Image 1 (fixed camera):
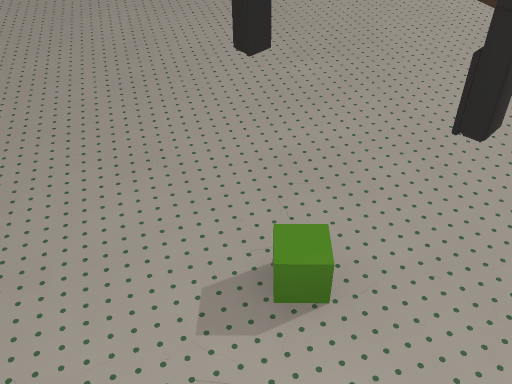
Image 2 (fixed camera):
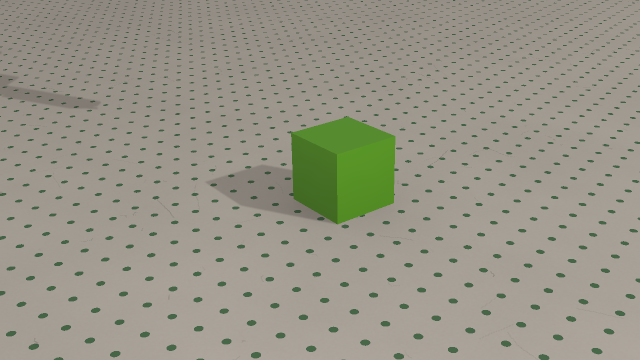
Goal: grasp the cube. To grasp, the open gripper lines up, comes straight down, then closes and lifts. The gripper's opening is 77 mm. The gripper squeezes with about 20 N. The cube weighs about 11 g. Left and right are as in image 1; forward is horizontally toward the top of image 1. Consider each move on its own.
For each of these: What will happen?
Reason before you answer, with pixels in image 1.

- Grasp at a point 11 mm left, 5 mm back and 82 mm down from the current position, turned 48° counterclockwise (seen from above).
Open fingertips: (208, 275) and (391, 264)
Their height above the table: 7 mm
Way in: clear.
The fingers overlap it by 16 mm from their tips.
Width at the pads: 23 mm
Once gripped, the pads press on it about 5° from head-on.
Weight: about 11 g
Center of mass: (301, 263), 0 mm horizontally from the middle of where it's gripped
The pads can hold that.
Answer: It's held firmly, and lifts cleanly.

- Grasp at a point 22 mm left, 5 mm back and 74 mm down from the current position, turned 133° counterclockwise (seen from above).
Open fingertips: (278, 337) and (273, 197)
Their height above the table: 15 mm
Way in: clear.
The fingers overlap it by 8 mm from their tips.
Width at the pads: 22 mm
Once gripped, the pads press on it head-on.
Weight: about 11 g
Center of mass: (301, 263), 9 mm horizontally from the middle of where it's gripped
The pads can hold that.
Answer: It's held firmly, and lifts cleanly.

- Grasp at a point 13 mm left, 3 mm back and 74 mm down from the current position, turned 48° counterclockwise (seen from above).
Open fingertips: (204, 259) and (390, 248)
Their height above the table: 15 mm
Way in: clear.
The fingers overlap it by 8 mm from their tips.
Width at the pads: 23 mm
Once gripped, the pads press on it head-on.
Weight: about 11 g
Center of mass: (301, 263), 2 mm horizontally from the middle of where it's gripped
The pads can hold that.
Answer: It's held firmly, and lifts cleanly.

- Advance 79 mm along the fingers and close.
Open fingertips: (261, 215) and (408, 307)
Their height above the table: 10 mm
Way in: clear.
The fingers overlap it by 13 mm from their tips.
They meet a corner or a slope.
That's too steep for friction to hold.
Answer: It slips out as the fingers close.

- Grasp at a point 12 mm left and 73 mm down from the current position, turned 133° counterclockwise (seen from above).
Open fingertips: (306, 324) and (294, 190)
Their height above the table: 16 mm
Way in: clear.
The fingers overlap it by 7 mm from their tips.
Width at the pads: 22 mm
Once gripped, the pads press on it head-on.
Weight: about 11 g
Center of mass: (301, 263), 1 mm horizontally from the middle of where it's gripped
The pads can hold that.
Answer: It's held firmly, and lifts cleanly.
